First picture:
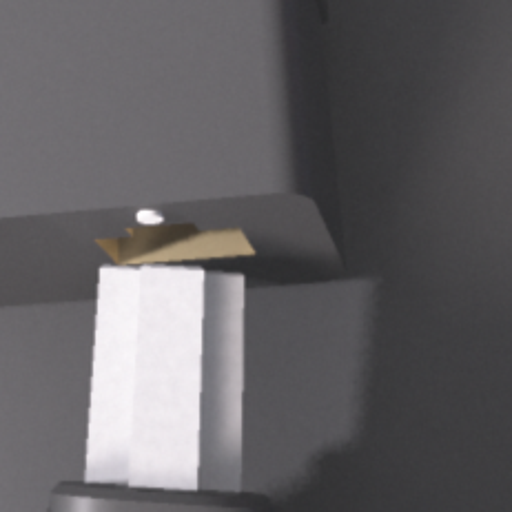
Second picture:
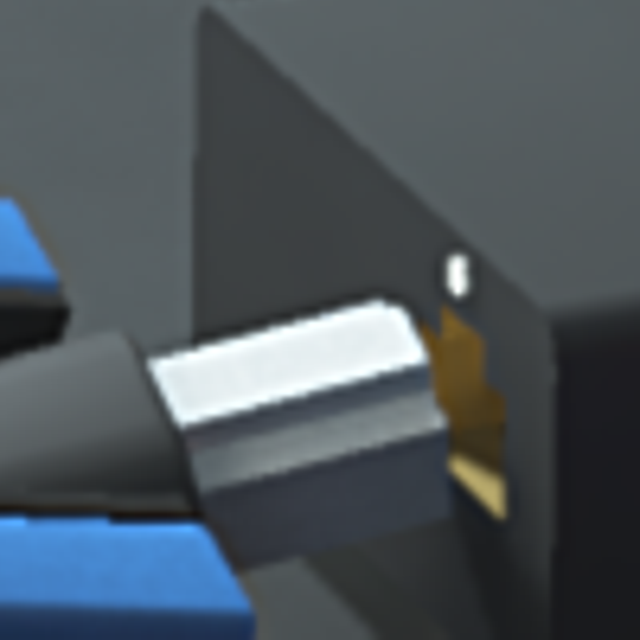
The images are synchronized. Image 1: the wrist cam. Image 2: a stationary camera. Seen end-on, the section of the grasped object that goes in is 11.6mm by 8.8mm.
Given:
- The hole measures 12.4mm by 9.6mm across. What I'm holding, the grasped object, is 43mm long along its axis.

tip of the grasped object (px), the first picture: (171, 273)
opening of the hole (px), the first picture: (176, 246)
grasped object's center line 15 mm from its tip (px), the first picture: (162, 488)
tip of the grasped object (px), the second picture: (421, 407)
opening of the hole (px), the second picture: (460, 418)
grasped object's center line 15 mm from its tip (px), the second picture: (166, 475)
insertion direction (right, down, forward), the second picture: [0.88, -0.09, 0.47]
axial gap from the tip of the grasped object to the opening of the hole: 2 mm
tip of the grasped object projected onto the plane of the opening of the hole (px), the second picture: (459, 400)
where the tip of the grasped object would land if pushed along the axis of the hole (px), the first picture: (171, 243)

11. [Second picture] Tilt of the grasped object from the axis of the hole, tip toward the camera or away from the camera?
toward

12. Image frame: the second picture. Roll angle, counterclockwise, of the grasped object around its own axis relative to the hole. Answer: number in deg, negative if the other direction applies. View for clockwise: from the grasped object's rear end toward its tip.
-14.7

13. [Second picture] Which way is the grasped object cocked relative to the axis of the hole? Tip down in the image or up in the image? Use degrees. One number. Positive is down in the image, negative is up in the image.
-5.2

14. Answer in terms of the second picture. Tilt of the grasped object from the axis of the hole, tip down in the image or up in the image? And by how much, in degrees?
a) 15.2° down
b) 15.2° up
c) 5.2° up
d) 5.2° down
c

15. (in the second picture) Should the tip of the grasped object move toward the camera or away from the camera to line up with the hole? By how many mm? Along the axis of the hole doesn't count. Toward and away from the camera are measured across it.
0 mm

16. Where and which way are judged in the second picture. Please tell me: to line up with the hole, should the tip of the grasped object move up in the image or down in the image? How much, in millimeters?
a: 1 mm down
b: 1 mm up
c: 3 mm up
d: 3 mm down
a

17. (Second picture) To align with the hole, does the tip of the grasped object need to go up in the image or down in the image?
down
